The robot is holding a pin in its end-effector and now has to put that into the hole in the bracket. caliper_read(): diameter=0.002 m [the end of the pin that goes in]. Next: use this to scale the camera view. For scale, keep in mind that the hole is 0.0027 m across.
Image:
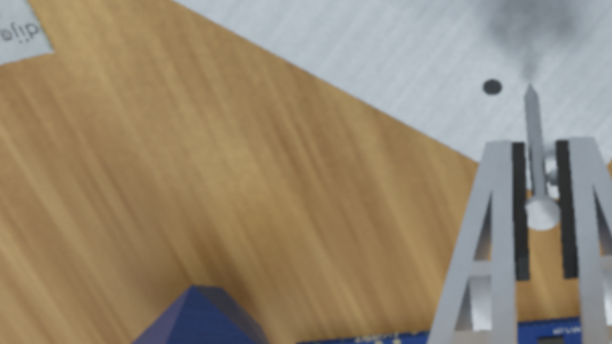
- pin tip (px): (530, 84)
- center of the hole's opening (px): (492, 87)
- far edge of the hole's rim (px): (492, 95)
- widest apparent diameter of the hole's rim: 21 px
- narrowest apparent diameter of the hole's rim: 17 px
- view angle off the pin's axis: 34°
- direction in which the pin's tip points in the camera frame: [-0.01, -0.58, 0.82]
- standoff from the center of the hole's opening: 0.2 mm
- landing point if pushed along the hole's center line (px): (530, 83)
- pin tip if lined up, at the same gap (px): (492, 88)
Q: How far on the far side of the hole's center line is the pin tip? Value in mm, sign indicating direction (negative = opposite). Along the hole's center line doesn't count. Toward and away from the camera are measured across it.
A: -0.5
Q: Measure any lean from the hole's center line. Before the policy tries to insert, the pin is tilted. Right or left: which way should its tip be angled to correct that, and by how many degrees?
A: Right, 2 degrees
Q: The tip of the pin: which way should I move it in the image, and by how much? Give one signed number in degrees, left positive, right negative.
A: -2°
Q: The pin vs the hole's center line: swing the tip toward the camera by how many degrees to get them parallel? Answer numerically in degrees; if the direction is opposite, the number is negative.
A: 0
